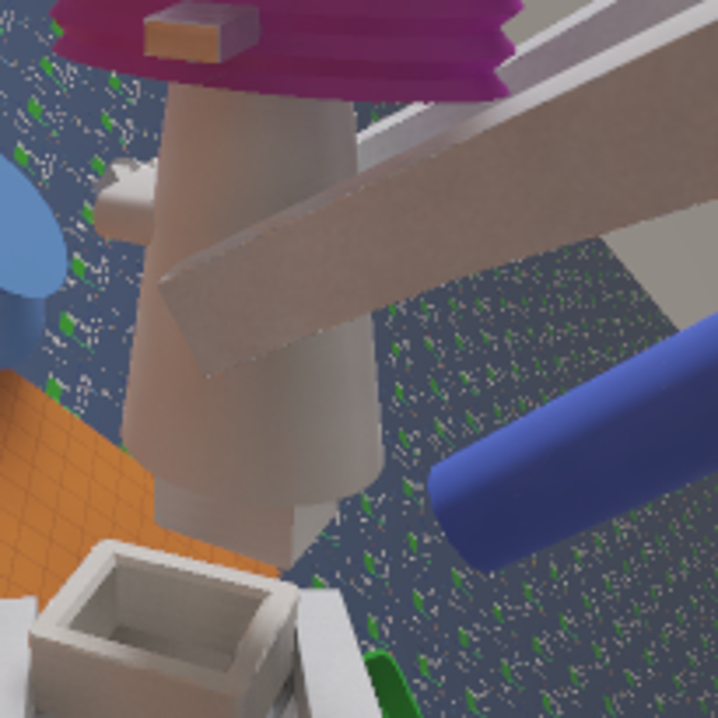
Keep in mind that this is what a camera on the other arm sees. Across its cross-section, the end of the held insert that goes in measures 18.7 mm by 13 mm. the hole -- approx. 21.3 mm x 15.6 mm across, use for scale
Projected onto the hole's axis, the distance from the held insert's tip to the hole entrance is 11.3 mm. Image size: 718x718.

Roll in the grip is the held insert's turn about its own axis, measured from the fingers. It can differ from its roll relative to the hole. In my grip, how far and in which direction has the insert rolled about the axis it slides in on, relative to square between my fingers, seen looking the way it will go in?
13° clockwise

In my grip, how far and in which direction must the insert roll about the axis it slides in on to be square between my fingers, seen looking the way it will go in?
13° counterclockwise

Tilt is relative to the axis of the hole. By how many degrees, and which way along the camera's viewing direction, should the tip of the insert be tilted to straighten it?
2° toward the camera

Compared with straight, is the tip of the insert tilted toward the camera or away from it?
The tip is tilted 2° away from the camera.

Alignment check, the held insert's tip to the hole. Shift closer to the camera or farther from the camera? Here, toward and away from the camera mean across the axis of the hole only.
Closer

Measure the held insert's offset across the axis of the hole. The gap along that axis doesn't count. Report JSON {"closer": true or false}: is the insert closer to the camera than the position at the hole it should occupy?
{"closer": false}

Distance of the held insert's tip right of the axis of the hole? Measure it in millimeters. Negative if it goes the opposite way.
10

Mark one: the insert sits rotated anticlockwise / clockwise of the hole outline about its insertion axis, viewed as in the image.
clockwise

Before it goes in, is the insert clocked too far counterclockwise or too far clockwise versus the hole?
clockwise

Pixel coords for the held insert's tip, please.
(245, 522)

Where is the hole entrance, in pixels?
(165, 608)

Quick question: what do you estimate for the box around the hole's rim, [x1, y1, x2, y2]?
[64, 557, 264, 666]

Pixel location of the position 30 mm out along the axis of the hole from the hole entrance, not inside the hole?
(166, 400)

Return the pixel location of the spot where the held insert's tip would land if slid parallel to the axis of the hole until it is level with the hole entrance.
(242, 593)
